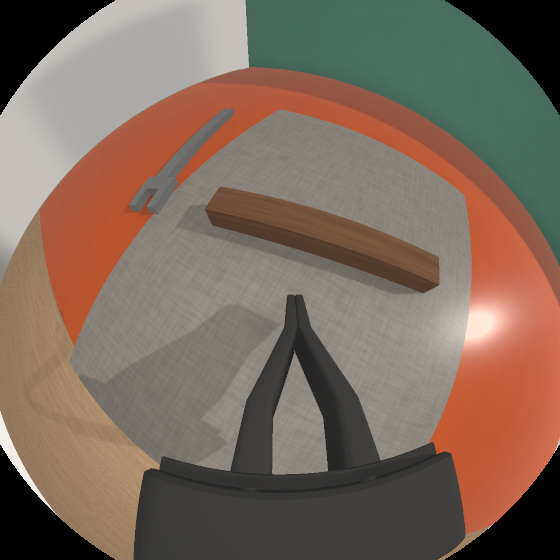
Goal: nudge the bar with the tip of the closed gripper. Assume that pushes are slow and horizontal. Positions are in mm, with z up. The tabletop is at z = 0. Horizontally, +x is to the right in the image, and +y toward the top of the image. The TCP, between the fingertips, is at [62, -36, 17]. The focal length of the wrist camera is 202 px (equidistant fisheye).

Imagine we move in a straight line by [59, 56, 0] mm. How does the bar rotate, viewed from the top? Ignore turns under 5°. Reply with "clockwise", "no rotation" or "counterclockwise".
counterclockwise

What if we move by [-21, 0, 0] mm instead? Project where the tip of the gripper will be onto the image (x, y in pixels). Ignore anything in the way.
[258, 309]

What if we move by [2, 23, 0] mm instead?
[295, 274]

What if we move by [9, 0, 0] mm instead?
[308, 309]
